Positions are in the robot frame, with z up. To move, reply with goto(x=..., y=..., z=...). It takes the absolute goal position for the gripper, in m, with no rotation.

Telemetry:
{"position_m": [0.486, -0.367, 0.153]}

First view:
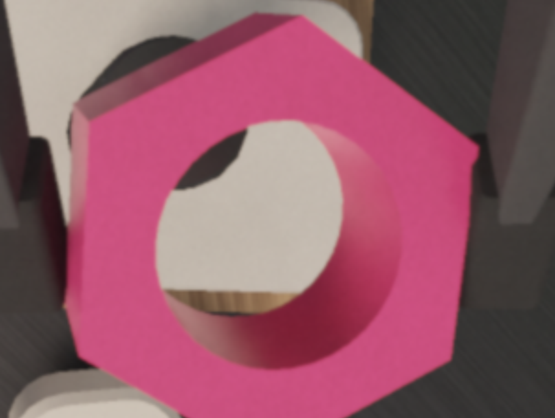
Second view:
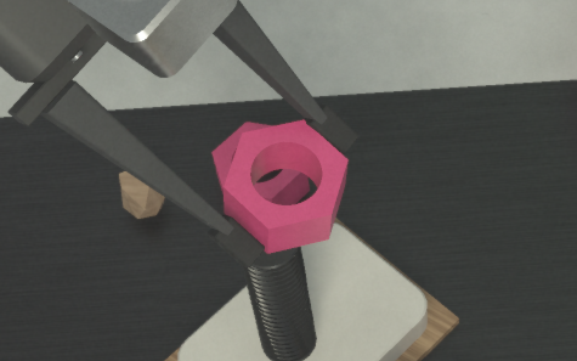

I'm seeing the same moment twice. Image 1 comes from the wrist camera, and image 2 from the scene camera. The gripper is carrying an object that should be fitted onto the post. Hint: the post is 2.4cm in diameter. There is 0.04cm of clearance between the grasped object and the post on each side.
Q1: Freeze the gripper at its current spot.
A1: goto(x=0.486, y=-0.367, z=0.153)
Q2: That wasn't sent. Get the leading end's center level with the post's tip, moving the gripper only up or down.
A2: goto(x=0.486, y=-0.367, z=0.109)
